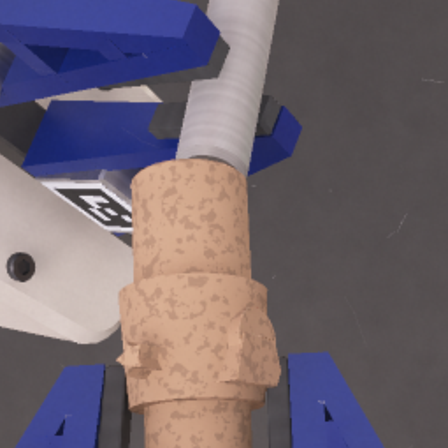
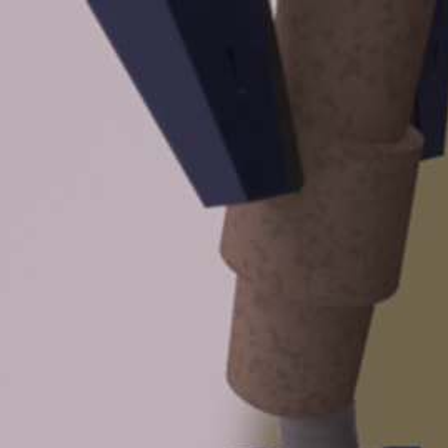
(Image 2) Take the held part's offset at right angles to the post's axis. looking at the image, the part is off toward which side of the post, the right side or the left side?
the left side

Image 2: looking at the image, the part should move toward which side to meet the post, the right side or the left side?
the right side

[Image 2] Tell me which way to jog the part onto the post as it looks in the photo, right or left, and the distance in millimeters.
Right, 2 millimeters

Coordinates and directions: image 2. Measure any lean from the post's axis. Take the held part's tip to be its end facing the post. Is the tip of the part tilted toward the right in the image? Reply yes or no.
no

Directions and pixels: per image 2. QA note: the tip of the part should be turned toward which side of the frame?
Right
